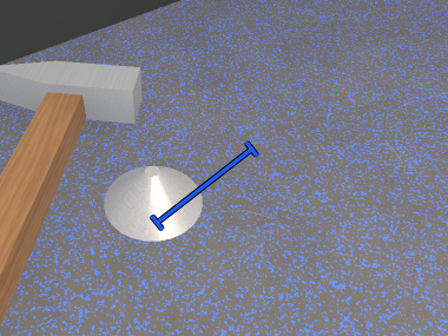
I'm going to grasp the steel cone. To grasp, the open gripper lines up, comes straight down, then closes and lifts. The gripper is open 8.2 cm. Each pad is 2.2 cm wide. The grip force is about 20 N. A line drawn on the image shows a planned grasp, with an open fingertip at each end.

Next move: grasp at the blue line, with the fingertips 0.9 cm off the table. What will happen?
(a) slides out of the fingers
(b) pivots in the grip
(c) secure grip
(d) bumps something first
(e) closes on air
d
